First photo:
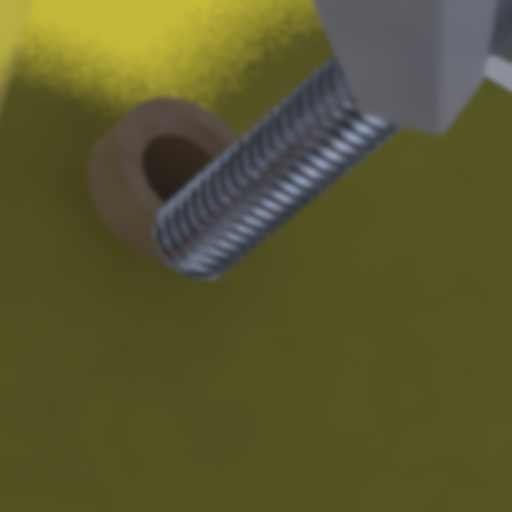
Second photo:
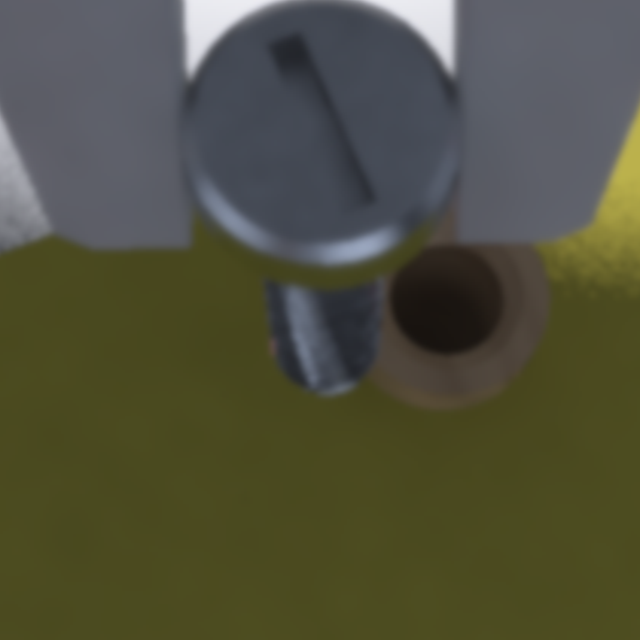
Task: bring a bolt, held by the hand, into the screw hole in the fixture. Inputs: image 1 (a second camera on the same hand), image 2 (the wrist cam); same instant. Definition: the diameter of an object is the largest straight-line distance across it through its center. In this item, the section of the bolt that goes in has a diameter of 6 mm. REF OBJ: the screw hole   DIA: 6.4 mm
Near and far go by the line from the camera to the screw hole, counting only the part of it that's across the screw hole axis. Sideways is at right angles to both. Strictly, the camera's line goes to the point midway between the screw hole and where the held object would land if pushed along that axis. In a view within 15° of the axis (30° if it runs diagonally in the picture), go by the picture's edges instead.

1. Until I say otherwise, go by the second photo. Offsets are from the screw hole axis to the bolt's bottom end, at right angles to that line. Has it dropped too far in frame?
Yes

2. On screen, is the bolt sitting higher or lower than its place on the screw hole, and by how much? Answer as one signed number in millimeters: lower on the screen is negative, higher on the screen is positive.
-3.3 mm

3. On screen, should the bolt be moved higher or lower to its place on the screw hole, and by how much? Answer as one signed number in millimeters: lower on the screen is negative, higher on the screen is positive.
+3.3 mm

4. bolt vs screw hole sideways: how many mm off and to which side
6.9 mm, left

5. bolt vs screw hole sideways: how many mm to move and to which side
6.9 mm, right

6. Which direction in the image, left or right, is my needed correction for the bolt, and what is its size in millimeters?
Right, 6.9 mm

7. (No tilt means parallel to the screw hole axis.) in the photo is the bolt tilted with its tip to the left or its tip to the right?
right
